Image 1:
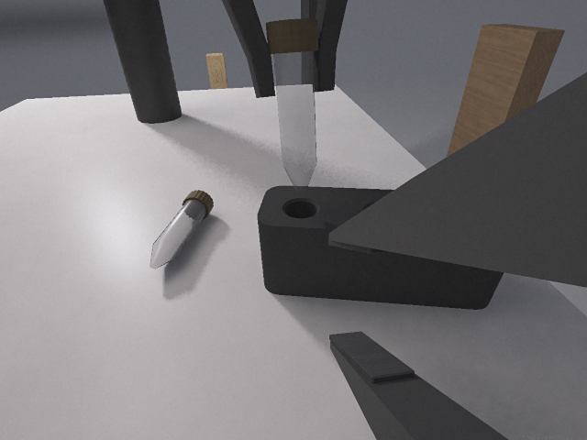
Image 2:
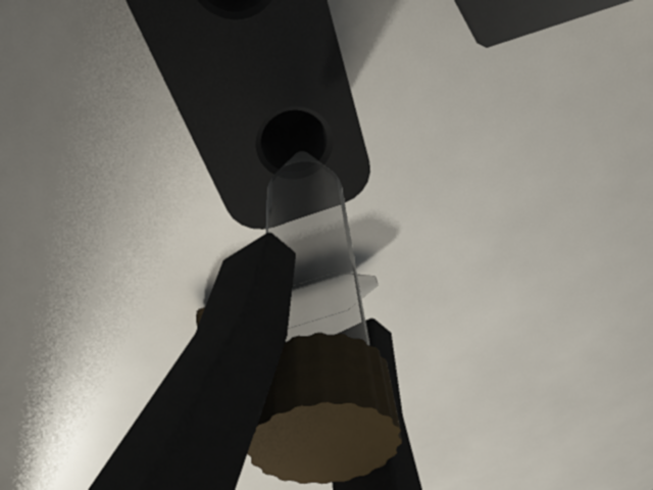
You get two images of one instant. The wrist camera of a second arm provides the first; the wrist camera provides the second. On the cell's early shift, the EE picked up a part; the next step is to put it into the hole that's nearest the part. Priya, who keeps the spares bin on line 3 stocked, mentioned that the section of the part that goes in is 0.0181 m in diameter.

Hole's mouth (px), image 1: [301, 207]
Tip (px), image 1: [301, 192]
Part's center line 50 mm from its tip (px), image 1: [295, 95]
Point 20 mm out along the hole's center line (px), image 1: [300, 176]
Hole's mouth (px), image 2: [294, 144]
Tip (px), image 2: [302, 159]
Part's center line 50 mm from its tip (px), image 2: [312, 296]
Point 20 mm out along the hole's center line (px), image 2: [304, 177]
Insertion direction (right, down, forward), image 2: [-0.17, -0.57, 0.81]
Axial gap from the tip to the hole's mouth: 10.7 mm
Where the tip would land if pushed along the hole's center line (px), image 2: [297, 142]
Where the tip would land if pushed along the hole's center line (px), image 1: [301, 208]
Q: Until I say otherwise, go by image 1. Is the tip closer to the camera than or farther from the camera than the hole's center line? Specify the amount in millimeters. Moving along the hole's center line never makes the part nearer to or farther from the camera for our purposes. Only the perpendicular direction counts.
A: Closer, 0.8 mm
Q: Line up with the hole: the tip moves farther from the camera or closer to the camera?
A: Farther
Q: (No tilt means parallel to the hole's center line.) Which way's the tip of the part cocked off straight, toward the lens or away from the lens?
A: Toward
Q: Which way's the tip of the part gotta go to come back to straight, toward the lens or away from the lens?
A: Away
